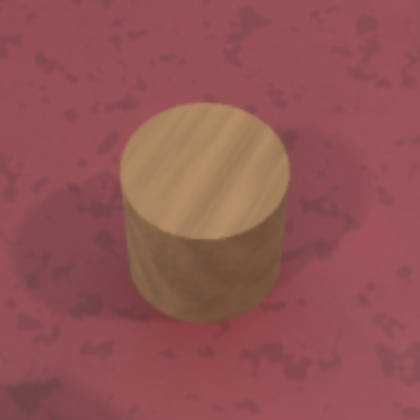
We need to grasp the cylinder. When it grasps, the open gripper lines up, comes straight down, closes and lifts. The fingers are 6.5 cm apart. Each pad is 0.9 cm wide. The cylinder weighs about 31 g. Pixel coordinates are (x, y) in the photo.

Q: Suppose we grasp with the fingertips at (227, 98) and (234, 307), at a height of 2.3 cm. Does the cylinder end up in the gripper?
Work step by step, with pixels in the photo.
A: Way in: clear.
The fingers overlap it by 1.6 cm from their tips.
Width at the pads: 3.9 cm
Once gripped, the pads press on it about 5° from head-on.
Weight: about 31 g
Center of mass: (204, 215), 0.7 cm horizontally from the middle of where it's gripped
The pads can hold that.
Answer: Yes.
